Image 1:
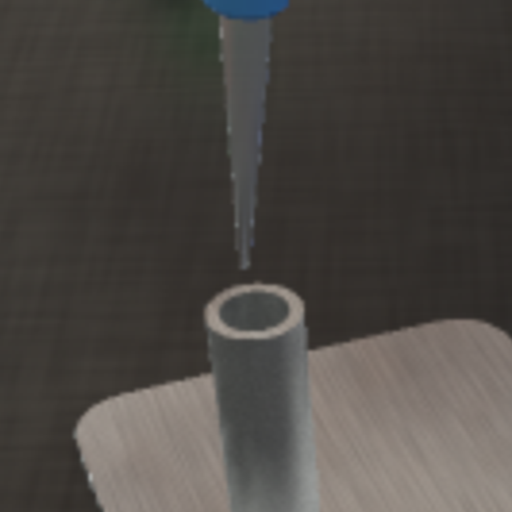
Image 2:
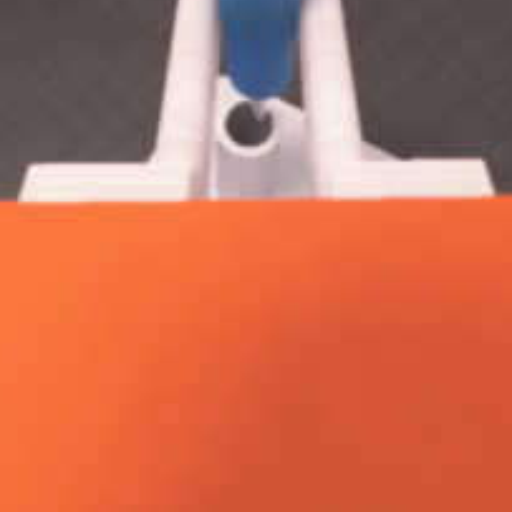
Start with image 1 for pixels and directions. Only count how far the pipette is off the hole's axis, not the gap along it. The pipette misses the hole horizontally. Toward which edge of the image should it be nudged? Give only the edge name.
right
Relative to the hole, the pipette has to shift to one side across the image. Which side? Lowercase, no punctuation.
right
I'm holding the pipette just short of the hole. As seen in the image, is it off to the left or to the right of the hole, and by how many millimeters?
To the left, 0.8 mm
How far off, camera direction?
2.0 mm too far from the camera.
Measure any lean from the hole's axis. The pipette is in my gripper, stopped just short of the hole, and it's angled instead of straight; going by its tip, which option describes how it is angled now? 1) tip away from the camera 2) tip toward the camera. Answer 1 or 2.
2
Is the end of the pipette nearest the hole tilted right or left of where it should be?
left
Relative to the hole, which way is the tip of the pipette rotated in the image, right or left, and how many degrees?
Left, 6 degrees
